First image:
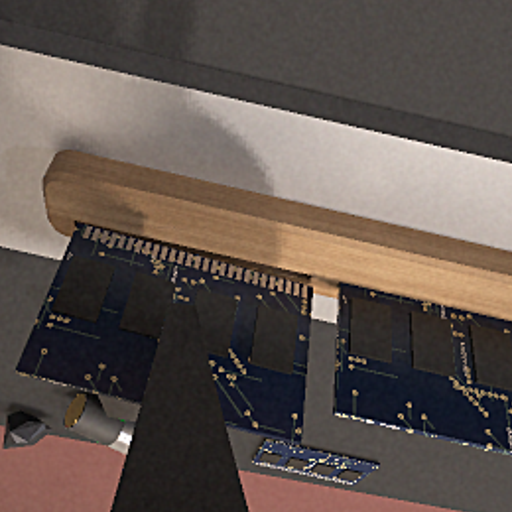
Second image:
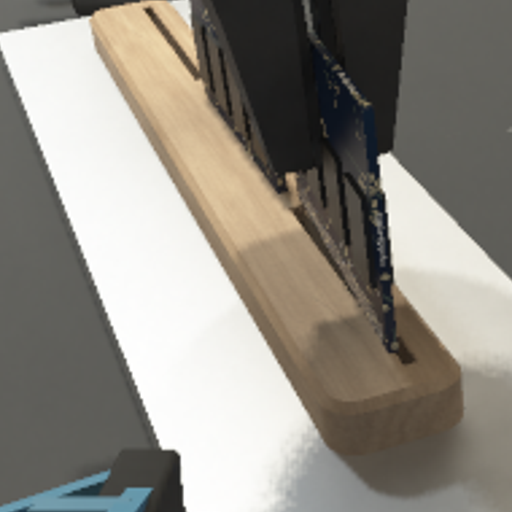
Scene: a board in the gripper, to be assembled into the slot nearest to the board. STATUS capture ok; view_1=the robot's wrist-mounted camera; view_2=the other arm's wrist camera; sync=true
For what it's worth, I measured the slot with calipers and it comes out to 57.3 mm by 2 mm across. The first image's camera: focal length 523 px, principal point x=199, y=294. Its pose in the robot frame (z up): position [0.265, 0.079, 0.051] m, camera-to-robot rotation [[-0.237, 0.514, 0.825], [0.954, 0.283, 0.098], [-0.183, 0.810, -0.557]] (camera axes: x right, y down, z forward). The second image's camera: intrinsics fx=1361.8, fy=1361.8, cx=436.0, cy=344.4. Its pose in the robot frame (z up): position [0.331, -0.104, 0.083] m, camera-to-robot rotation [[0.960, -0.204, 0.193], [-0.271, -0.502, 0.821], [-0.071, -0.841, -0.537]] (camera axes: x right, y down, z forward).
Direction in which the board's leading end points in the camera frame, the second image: [0.07, 0.84, 0.54]
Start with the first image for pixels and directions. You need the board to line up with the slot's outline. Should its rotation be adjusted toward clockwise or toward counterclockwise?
It should be adjusted toward counterclockwise.
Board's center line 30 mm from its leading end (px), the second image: x=321, y=92
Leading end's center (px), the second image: x=343, y=266
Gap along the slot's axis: 1 mm
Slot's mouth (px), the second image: x=346, y=276
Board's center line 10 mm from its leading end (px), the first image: x=188, y=290
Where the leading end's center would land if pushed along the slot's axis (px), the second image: x=343, y=273
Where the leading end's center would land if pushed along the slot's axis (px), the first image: x=197, y=252
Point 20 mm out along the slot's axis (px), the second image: x=333, y=164
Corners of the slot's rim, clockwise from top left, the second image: x=290, y=209, x=301, y=206, x=415, y=359, x=402, y=362
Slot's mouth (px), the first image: x=192, y=251
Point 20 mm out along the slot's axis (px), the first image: x=174, y=322
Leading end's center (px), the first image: x=196, y=256
